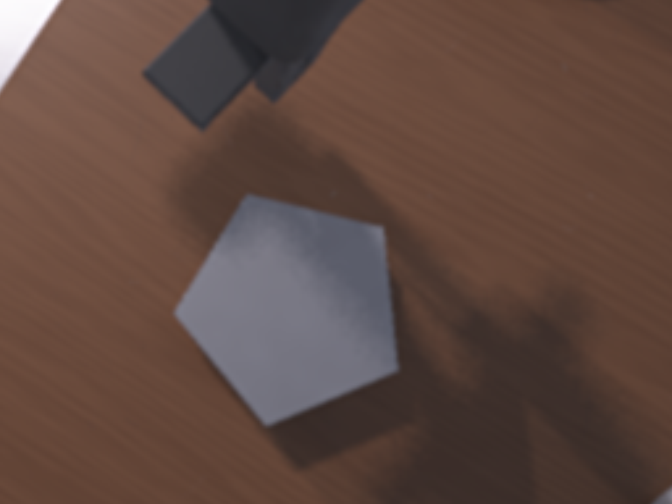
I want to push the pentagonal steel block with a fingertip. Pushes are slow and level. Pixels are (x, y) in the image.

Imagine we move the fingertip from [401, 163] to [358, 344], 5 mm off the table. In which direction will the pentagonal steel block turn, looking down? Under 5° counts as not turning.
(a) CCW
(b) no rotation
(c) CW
c
